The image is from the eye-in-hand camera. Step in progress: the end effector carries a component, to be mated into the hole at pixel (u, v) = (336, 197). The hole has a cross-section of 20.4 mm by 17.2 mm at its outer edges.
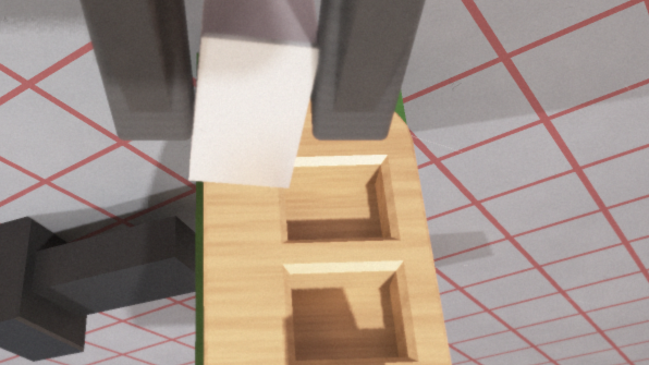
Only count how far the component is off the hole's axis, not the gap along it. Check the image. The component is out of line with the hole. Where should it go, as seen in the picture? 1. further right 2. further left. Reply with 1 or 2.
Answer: 1

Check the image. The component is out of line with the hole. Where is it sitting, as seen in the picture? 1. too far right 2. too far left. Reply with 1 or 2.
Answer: 2

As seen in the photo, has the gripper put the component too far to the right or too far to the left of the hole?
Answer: It has put it too far to the left.

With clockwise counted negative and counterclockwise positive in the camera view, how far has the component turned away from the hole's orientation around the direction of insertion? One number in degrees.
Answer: -2°

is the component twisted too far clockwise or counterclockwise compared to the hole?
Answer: clockwise

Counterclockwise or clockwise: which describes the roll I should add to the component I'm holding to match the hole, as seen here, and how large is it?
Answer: Counterclockwise, 2°.

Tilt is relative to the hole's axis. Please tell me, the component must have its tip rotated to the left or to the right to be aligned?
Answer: To the right.

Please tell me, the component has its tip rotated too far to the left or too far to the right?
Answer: Too far to the left.

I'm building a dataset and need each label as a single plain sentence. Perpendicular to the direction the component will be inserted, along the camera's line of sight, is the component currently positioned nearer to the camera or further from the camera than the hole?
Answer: It is positioned nearer to the camera.

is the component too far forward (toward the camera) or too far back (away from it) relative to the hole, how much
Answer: too far forward, 12.7 mm

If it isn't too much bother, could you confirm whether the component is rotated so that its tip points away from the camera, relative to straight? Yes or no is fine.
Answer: No

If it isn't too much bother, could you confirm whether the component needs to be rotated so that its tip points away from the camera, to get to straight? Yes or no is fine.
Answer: Yes
